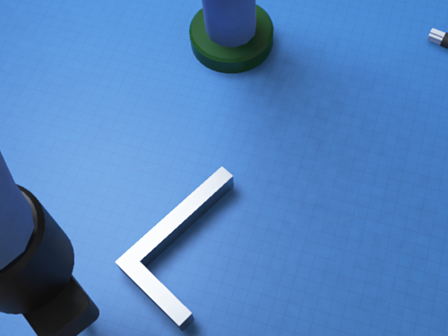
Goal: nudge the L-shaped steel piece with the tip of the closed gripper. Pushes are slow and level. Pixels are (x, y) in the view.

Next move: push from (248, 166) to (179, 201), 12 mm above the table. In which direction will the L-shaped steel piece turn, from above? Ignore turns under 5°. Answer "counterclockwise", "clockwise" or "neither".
counterclockwise
